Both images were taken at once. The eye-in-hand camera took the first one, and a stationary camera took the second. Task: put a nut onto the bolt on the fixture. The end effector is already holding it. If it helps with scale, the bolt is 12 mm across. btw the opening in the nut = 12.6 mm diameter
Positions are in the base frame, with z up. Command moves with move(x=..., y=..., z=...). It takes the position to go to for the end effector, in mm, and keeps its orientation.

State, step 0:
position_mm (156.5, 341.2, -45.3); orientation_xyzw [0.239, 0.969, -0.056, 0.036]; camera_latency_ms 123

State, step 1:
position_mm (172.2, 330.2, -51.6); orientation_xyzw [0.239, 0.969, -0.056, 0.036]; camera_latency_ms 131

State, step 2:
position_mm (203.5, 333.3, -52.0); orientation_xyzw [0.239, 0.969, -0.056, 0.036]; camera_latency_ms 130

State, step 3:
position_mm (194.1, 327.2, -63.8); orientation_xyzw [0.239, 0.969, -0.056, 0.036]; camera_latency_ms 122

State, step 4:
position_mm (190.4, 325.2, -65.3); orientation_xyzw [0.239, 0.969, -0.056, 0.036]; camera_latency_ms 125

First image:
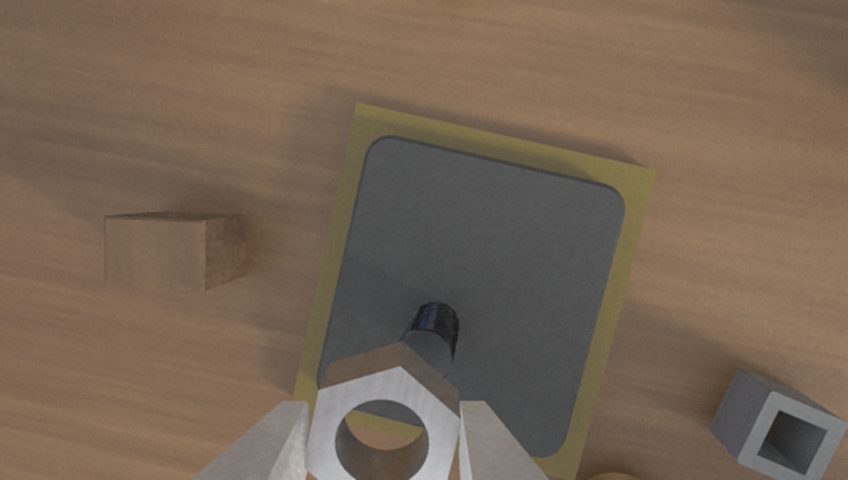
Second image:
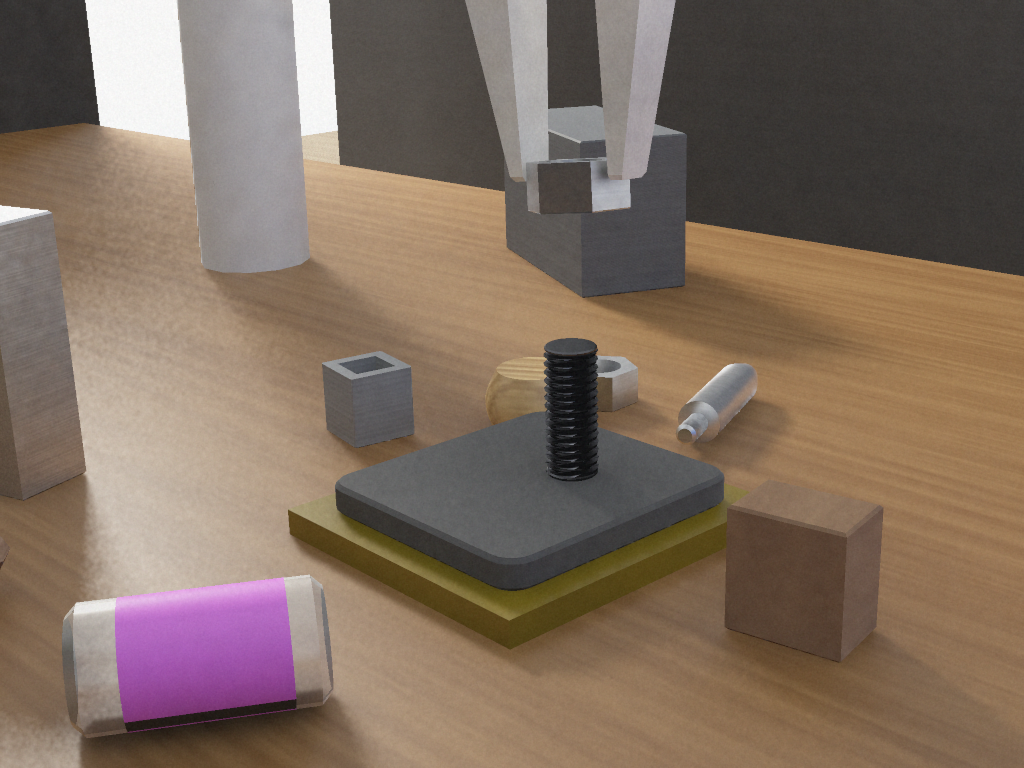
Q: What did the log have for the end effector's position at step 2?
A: (203.5, 333.3, -52.0)
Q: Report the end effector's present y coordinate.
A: 325.2 mm
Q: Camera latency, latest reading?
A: 125 ms
